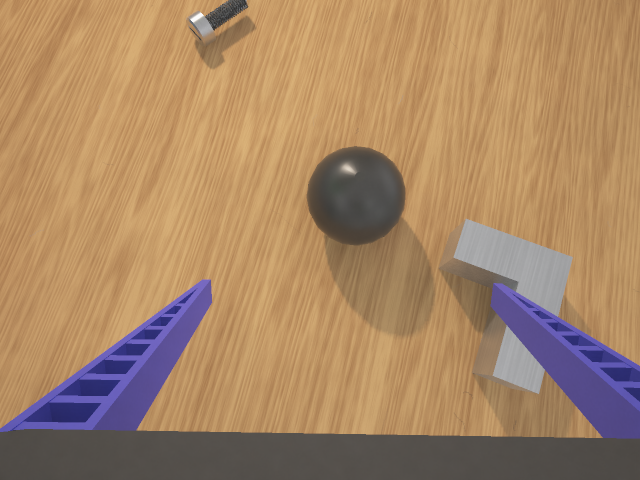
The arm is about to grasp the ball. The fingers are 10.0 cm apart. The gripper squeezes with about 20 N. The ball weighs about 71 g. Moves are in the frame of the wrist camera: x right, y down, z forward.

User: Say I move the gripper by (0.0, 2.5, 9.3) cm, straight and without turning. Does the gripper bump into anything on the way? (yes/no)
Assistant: no
